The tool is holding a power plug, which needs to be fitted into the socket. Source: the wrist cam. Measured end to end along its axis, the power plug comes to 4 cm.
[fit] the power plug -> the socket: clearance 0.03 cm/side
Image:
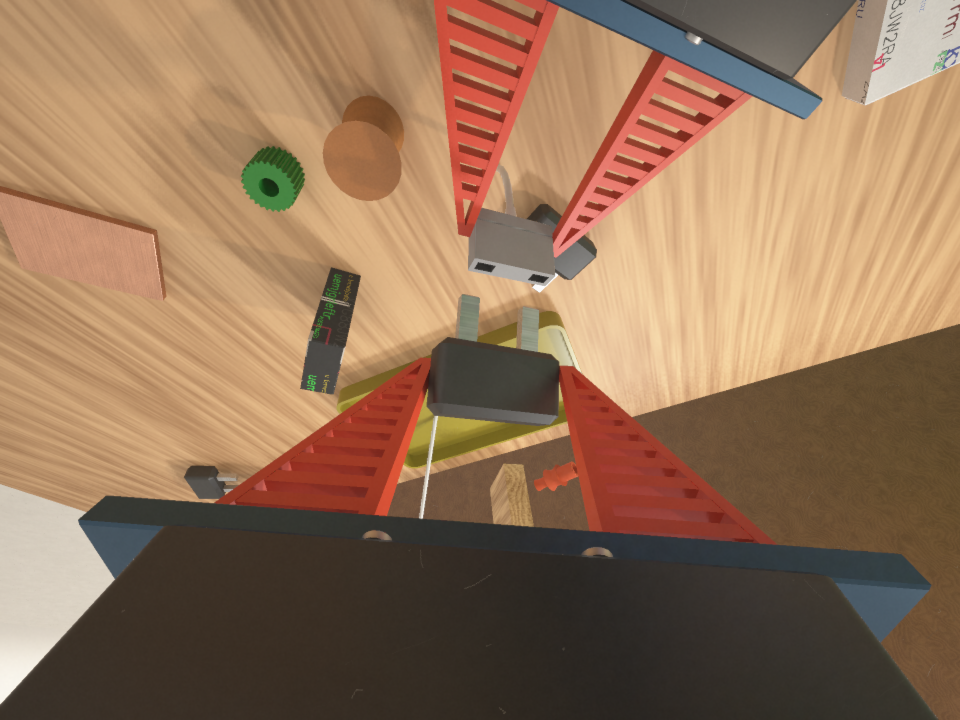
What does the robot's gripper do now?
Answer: Swing the power plug's back end 4 degrees right and 6 degrees toward the camera, pivoting on its leading end. Move the power plug 5 mm right and 8 mm away from the camera. Then guide it straight in.
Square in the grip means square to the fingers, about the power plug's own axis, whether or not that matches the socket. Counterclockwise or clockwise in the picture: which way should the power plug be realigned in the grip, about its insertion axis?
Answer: counterclockwise
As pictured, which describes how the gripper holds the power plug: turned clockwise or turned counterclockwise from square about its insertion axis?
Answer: It's held turned clockwise from square.
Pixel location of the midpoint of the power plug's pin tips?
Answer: (499, 303)
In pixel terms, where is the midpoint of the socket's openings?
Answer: (512, 273)
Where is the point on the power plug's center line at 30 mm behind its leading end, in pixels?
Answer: (494, 389)
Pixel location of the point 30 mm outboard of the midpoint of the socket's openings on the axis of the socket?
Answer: (514, 346)
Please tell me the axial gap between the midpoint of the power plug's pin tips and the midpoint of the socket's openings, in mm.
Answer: 17 mm
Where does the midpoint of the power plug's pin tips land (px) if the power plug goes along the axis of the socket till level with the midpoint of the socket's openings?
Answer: (499, 260)
